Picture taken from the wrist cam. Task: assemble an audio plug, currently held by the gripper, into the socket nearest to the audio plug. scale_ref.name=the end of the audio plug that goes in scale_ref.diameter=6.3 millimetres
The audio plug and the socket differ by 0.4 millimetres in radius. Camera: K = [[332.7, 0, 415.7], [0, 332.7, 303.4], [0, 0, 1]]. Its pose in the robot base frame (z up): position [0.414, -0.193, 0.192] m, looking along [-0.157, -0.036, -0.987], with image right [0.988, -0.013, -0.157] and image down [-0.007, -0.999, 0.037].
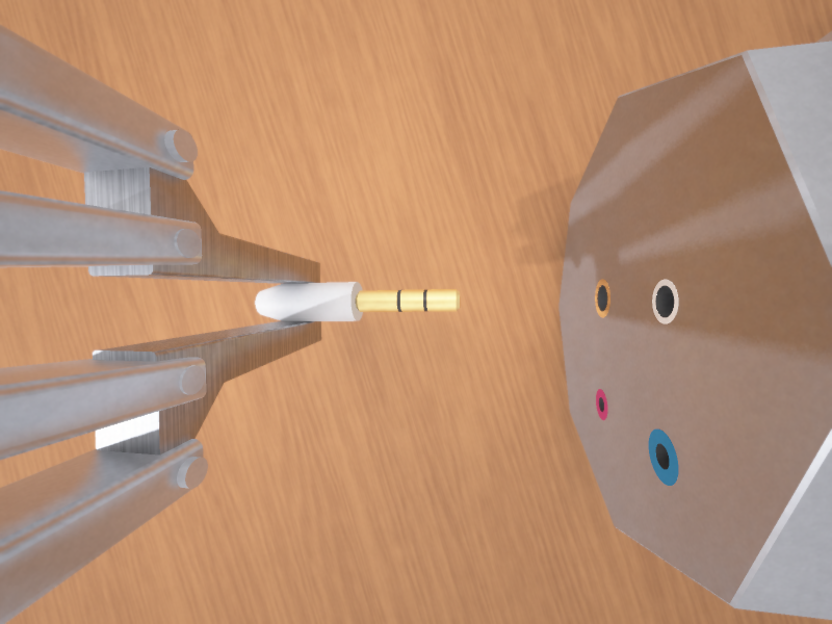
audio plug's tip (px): (459, 300)
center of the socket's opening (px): (602, 298)
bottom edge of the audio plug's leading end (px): (459, 307)
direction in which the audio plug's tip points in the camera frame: [0.99, -0.01, -0.16]
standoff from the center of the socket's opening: 37.5 mm
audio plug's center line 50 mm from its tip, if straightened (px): (295, 301)
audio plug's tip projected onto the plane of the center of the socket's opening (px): (602, 298)
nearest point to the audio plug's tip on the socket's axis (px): (459, 299)

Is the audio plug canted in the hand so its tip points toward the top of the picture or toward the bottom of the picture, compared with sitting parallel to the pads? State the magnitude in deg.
up, 1°

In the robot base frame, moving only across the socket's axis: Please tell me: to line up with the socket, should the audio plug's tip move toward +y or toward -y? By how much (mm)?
+y, 0.1 mm

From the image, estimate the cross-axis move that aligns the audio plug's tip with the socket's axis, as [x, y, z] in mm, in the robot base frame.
[0.0, 0.1, -0.1]

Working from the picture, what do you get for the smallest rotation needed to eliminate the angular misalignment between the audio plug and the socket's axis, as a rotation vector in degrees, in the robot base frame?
[0, 0, 0]

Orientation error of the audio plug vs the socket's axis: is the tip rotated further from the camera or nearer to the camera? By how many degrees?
0°

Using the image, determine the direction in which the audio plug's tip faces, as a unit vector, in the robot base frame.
[1.00, 0.01, 0.00]

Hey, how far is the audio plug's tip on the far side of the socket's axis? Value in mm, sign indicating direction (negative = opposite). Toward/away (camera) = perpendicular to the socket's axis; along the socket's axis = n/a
-0.1
